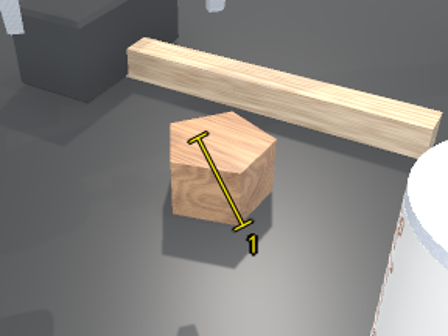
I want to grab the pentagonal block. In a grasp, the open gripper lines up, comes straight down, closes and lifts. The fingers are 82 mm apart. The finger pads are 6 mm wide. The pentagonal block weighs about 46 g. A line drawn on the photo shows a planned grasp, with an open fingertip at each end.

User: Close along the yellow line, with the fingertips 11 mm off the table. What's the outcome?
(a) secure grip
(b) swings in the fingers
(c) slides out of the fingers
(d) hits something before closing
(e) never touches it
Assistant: a
